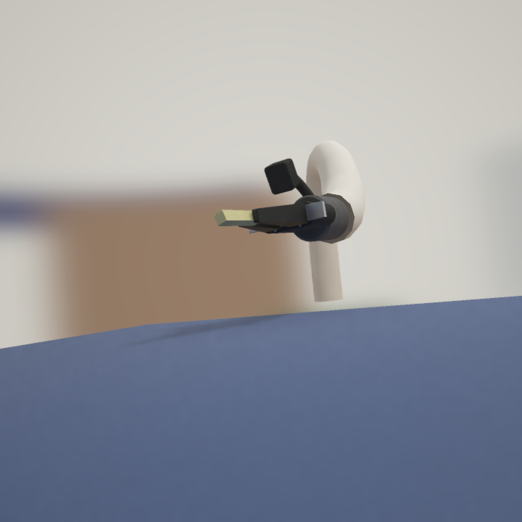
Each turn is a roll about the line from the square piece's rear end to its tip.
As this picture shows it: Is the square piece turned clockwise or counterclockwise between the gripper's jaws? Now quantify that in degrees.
counterclockwise, 17 degrees

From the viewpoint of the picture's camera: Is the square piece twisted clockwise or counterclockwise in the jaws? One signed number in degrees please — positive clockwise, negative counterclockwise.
-17
